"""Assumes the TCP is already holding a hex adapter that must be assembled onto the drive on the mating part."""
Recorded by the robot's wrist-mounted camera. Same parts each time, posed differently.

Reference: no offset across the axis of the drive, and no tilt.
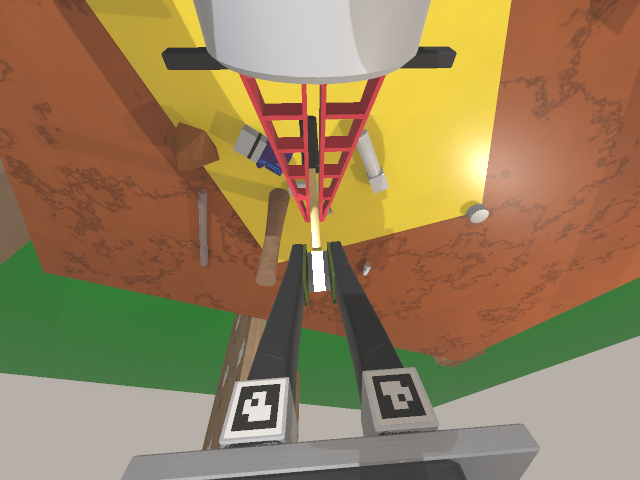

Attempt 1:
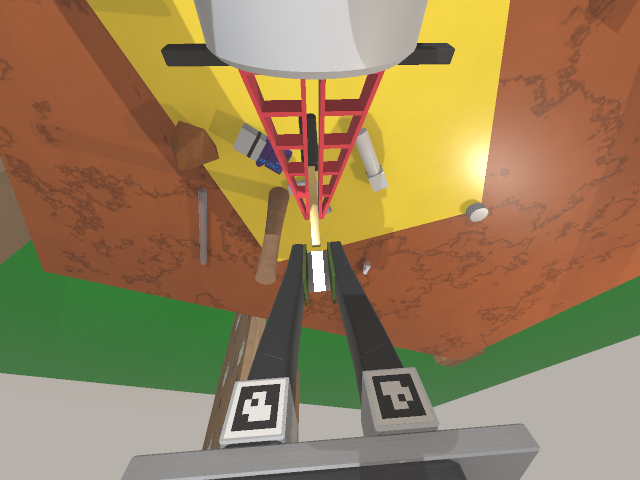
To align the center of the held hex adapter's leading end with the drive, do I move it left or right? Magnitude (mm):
left, 0.2 mm
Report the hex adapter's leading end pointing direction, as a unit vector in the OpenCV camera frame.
[-0.08, -0.97, 0.23]

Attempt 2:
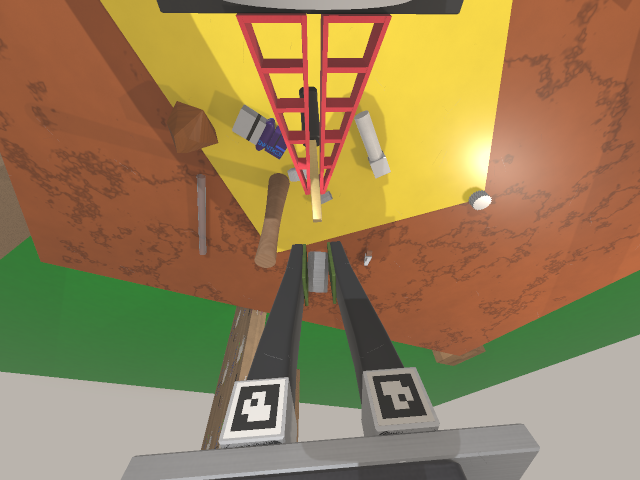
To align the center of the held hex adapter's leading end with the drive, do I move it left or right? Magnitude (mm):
right, 0.7 mm
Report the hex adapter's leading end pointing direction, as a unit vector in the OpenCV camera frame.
[0.05, -0.99, 0.15]

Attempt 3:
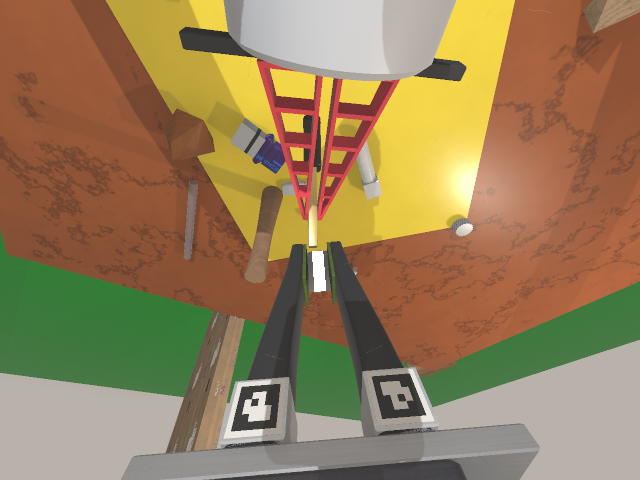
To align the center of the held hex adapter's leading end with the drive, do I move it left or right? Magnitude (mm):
left, 2.8 mm
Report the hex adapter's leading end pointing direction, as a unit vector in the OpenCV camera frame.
[-0.07, -0.97, 0.23]
